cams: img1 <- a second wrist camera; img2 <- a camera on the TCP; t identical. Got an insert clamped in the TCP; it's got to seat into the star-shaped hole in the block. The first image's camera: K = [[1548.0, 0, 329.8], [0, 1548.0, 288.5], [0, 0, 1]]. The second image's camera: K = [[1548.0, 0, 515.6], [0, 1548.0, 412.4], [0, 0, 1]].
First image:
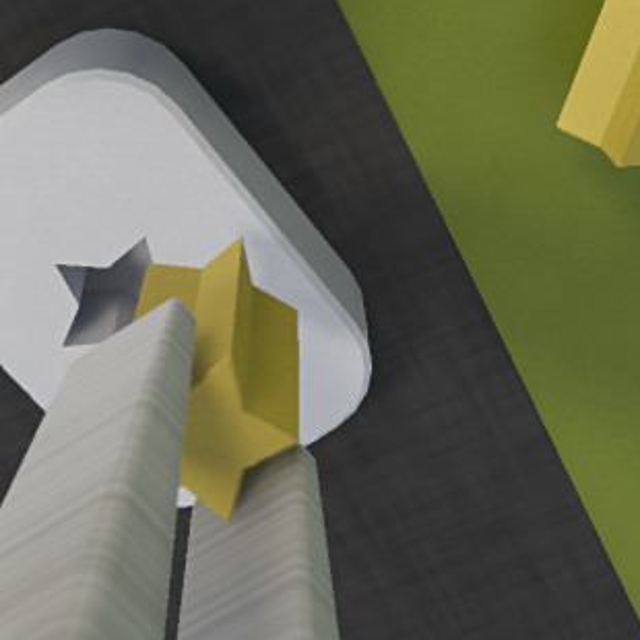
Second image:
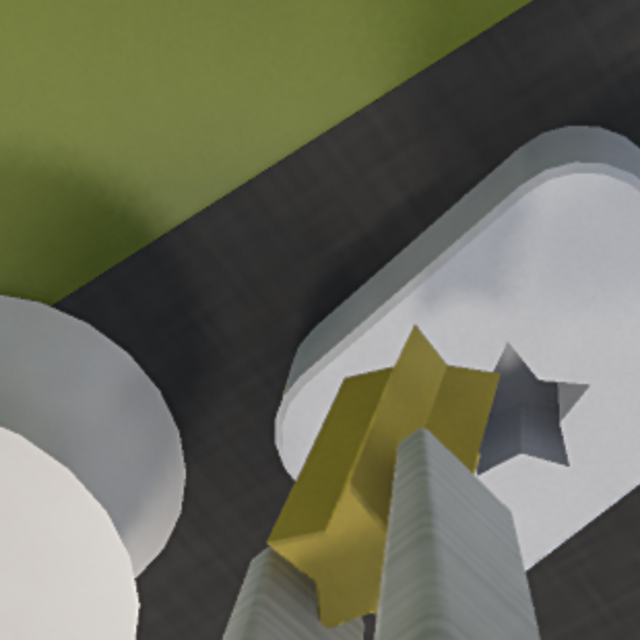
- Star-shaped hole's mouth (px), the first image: [123, 305]
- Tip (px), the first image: [216, 307]
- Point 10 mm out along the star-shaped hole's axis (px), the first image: [117, 341]
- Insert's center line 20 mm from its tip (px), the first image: [207, 373]
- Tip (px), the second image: [425, 396]
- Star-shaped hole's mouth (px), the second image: [516, 414]
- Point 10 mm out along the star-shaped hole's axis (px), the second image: [516, 449]
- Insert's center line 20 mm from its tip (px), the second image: [394, 482]
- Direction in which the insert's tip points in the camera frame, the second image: [0.12, -0.48, 0.87]
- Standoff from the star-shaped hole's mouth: 19 mm
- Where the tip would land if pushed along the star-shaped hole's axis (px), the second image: [432, 333]
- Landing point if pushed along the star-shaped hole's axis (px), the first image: [219, 240]
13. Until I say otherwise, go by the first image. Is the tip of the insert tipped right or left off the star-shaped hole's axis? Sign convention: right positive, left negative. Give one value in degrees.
2
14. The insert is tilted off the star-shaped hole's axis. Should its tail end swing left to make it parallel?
No
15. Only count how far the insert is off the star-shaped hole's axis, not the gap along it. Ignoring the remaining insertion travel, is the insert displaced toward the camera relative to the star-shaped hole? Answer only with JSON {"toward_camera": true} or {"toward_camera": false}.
{"toward_camera": true}
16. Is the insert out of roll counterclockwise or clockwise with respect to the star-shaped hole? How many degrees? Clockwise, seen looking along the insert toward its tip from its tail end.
1 deg clockwise
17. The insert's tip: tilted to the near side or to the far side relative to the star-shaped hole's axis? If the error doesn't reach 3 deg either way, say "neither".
Far side
